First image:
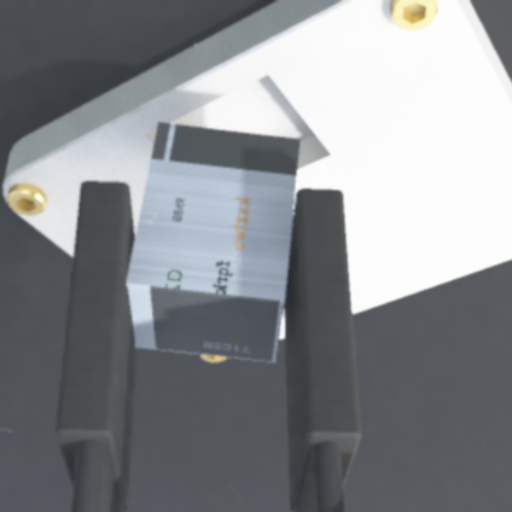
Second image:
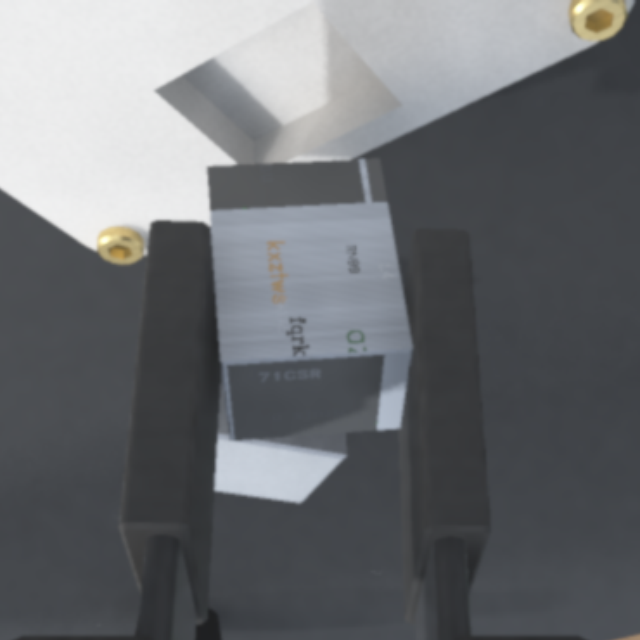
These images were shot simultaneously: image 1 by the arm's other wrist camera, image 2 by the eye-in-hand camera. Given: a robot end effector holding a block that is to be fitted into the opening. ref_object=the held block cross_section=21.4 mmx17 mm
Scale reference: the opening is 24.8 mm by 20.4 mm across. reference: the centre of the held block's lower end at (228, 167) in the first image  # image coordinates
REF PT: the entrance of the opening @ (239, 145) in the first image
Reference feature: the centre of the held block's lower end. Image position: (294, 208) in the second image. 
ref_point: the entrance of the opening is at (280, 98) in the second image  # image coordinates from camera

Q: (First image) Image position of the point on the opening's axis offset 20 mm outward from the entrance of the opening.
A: (236, 235)
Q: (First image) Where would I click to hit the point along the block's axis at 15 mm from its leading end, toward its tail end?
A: (217, 243)
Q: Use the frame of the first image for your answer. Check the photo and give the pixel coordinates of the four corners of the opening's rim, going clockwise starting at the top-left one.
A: (145, 135), (268, 74), (331, 155), (215, 206)
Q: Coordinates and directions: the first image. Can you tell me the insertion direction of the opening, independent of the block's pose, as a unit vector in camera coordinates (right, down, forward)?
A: [0.00, -0.85, 0.52]
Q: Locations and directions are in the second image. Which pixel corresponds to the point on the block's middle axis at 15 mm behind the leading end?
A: (305, 299)
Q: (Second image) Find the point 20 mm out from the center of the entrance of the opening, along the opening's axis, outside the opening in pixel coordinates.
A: (282, 222)
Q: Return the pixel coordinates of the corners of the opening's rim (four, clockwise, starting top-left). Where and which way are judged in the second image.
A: (153, 90), (312, 1), (402, 105), (253, 178)
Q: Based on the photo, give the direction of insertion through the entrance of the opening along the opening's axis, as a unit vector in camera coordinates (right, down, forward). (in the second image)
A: [-0.06, -0.90, 0.44]
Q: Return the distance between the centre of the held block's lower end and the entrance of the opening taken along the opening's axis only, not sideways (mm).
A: 12.2 mm
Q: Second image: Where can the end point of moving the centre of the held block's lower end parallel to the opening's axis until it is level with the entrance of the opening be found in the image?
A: (293, 136)
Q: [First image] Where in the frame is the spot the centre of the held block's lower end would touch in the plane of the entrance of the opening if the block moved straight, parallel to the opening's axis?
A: (231, 113)
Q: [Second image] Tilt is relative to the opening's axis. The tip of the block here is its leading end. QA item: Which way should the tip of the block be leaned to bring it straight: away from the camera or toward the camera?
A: The tip should be leaned 4° toward the camera.
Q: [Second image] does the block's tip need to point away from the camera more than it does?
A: no
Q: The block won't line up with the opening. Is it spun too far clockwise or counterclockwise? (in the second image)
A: It's spun 36° too far clockwise.
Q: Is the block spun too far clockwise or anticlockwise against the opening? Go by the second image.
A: clockwise
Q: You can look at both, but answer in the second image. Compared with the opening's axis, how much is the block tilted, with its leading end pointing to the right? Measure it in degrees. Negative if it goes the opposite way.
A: -4
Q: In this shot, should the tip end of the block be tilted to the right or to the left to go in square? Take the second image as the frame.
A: It should be tilted to the right.
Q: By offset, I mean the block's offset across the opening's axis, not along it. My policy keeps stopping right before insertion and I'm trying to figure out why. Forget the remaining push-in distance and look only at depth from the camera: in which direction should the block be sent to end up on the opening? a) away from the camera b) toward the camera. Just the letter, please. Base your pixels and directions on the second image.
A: b
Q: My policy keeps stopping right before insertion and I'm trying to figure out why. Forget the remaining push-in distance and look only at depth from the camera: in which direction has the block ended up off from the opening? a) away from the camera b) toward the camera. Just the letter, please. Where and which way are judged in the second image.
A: a
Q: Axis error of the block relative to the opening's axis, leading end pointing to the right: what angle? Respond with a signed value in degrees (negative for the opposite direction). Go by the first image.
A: 4
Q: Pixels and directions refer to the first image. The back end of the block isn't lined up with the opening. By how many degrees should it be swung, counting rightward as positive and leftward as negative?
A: +4°
